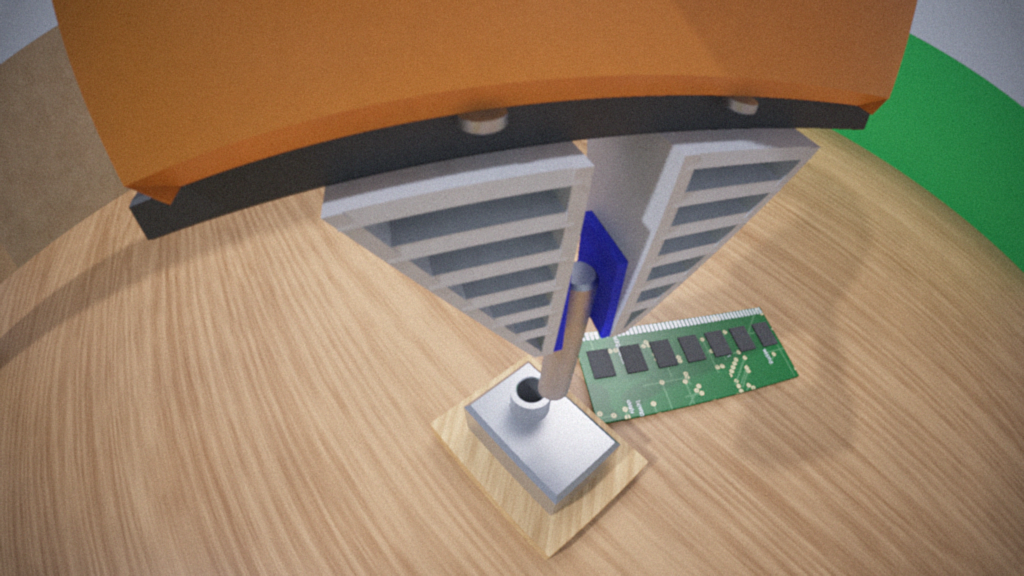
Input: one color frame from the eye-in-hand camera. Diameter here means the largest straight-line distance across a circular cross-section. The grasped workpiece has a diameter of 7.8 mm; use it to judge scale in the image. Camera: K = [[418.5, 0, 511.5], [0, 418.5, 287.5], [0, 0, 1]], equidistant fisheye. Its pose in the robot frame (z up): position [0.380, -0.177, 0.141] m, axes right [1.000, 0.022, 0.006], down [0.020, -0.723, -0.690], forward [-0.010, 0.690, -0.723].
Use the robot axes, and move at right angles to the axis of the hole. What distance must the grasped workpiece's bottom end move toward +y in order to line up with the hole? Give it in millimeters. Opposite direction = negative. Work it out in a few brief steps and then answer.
Move to the right ≈ -5.7 mm, along [0.99, -0.13, 0.00]
Move away from the viewer ≈ 5.8 mm, along [0.13, 0.99, 0.00]
y: -5.7 × -0.13 + 5.8 × 0.99 = 6.5 mm
Answer: 6.5
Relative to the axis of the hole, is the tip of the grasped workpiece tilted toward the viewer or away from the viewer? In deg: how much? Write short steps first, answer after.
If it were straight, the grasped workpiece would be seen about 30° from end-on
It's seen about 31° from end-on
Its top leans 31 - 30 = 1° away from the viewer, so its tip points toward the viewer
Answer: toward, 1 degree
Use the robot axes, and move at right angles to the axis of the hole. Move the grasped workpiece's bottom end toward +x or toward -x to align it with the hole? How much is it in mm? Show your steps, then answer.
Move to the right ≈ -5.7 mm, along [0.99, -0.13, 0.00]
Move away from the viewer ≈ 5.8 mm, along [0.13, 0.99, 0.00]
x: -5.7 × 0.99 + 5.8 × 0.13 = -4.9 mm
Answer: -x, 4.9 mm
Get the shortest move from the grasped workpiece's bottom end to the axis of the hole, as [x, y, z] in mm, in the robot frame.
[-4.9, 6.5, 0.0]
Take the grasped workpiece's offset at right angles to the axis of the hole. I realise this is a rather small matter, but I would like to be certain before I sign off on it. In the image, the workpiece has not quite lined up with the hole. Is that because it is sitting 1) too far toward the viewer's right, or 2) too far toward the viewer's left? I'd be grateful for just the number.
1
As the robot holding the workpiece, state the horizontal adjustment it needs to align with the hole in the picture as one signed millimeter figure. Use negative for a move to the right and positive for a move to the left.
+5.7 mm
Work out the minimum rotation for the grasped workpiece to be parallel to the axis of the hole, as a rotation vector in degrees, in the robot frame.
[0, -2, 0]
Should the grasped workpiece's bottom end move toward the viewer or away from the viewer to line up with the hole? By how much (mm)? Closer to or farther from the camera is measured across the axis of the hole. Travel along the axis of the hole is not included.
away, 5.8 mm
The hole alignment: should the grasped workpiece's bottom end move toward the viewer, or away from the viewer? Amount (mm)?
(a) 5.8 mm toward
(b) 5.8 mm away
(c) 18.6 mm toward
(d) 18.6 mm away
b
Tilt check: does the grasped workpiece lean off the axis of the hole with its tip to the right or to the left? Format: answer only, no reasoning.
left
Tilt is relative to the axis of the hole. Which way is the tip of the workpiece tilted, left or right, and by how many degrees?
Left, 2 degrees
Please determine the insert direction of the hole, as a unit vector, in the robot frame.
[0.00, 0.00, -1.00]
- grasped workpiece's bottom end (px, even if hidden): [553, 389]
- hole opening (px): [531, 389]
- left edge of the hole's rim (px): [516, 387]
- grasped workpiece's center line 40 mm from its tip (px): [578, 275]
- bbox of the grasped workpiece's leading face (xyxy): [540, 378, 565, 399]
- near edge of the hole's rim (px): [529, 402]
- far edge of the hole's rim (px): [533, 377]
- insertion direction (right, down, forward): [-0.01, 0.69, 0.72]
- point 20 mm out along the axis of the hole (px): [534, 349]
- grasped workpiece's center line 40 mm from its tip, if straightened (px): [571, 277]
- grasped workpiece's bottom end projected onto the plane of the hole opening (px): [549, 409]
